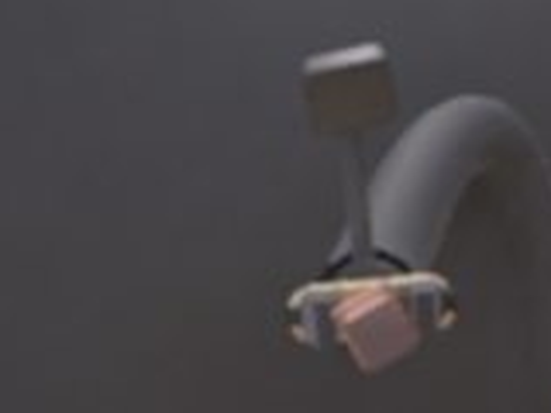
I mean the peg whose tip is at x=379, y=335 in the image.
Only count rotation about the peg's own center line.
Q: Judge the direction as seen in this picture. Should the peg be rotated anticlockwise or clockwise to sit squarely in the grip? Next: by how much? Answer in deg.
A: Clockwise, 24.9°
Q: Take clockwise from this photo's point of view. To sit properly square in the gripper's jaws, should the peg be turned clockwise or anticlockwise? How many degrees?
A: Clockwise, 24.9°
